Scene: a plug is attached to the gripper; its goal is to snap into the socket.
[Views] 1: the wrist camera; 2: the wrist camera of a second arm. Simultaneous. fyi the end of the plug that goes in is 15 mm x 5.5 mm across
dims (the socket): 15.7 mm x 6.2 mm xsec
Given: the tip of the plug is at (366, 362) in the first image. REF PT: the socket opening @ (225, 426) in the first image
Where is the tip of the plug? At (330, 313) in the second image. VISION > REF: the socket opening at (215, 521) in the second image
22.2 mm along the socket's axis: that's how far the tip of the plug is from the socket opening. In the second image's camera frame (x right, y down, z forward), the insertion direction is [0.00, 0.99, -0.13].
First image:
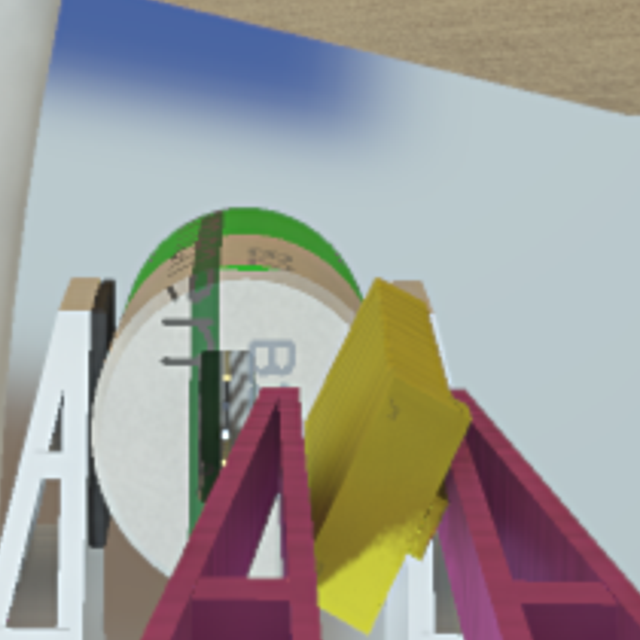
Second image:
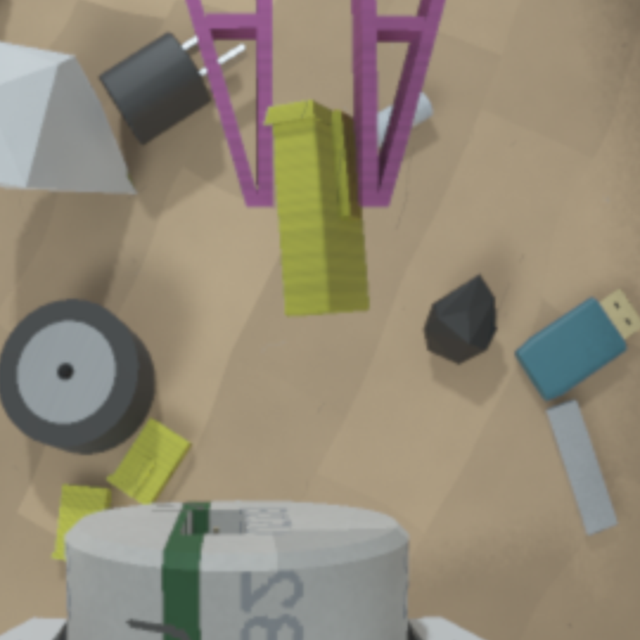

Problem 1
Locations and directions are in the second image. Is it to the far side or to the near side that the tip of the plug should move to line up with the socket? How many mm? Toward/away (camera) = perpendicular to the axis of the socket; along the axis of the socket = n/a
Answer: Near side, 15 mm
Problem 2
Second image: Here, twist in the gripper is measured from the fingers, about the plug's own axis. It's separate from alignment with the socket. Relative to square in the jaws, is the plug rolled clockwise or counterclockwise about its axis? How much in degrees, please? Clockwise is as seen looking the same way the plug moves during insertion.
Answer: Clockwise, 27°
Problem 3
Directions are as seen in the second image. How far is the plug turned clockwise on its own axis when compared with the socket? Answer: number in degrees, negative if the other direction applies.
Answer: 27
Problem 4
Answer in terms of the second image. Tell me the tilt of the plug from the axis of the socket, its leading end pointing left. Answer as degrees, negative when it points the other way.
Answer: -4
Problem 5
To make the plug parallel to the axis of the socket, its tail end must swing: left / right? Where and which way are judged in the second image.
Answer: Right
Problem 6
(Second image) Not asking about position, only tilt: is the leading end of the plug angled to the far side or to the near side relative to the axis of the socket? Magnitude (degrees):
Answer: Far side, 4°
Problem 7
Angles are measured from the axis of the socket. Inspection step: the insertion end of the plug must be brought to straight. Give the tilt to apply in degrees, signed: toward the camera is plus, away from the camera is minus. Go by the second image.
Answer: 4°
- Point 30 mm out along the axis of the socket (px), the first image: (220, 572)
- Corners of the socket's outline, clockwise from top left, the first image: (198, 349), (254, 350), (253, 504), (197, 503)
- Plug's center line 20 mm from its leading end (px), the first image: (378, 476)
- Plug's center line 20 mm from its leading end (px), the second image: (317, 147)
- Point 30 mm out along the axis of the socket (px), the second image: (215, 229)
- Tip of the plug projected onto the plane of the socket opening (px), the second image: (330, 501)
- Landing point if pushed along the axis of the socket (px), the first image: (344, 293)
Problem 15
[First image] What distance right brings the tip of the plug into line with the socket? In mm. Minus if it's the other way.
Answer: -15
